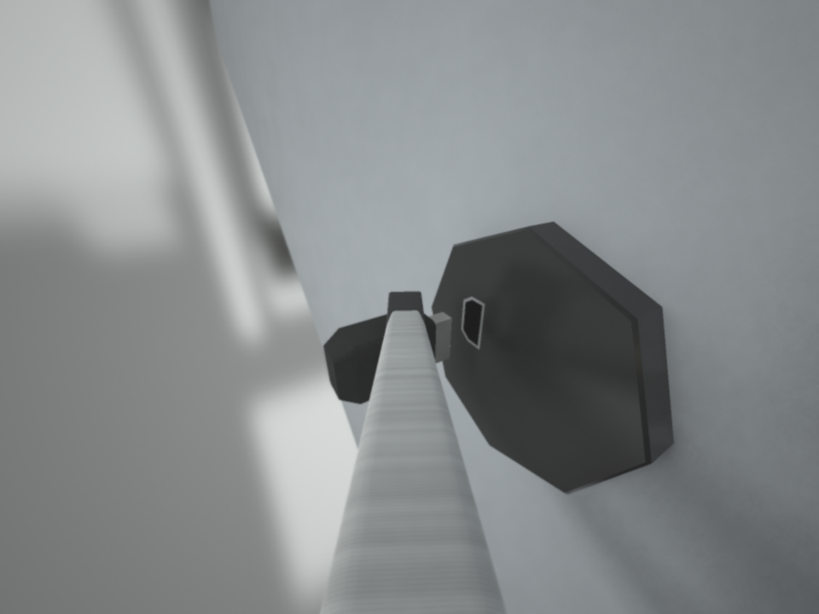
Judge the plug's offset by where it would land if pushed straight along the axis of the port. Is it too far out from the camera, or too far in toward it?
Too far out from the camera, 3.3 mm.
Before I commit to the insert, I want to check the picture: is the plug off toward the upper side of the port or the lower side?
It's off toward the lower side in the picture.
